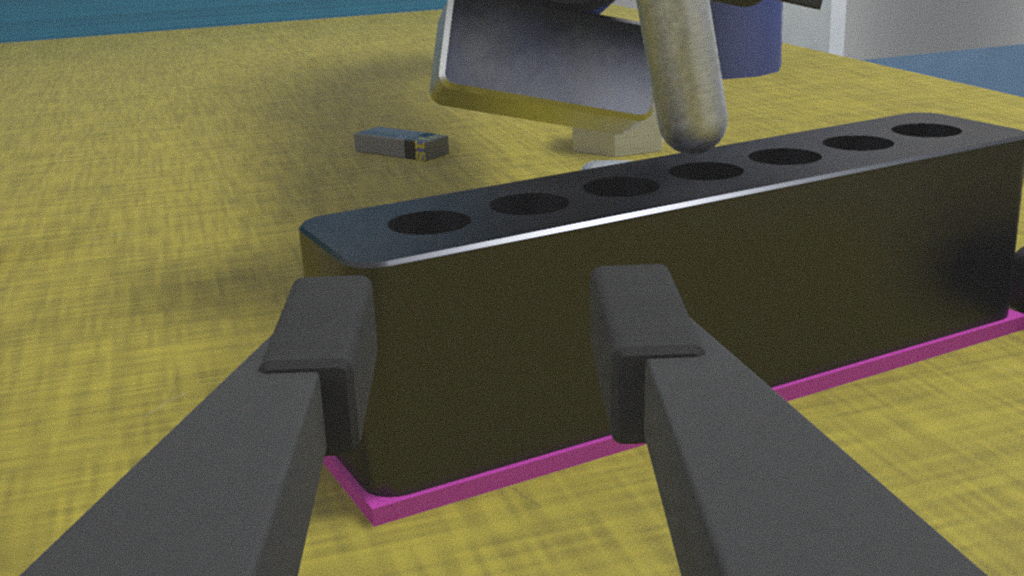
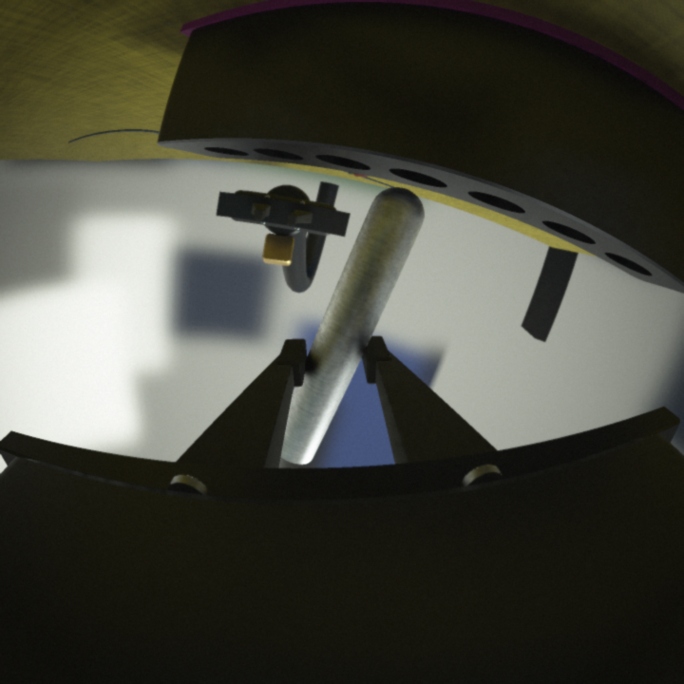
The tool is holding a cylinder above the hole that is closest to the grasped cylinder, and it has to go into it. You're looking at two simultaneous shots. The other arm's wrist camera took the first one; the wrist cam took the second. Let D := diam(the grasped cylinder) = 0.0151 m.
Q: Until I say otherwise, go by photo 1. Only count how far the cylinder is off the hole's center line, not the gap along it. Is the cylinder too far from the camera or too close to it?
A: Too close to the camera, by 0.9 mm.

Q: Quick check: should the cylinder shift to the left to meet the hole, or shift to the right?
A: It should shift to the right.

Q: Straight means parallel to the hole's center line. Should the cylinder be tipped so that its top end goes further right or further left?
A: right

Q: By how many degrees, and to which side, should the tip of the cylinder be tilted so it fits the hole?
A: 10° to the left
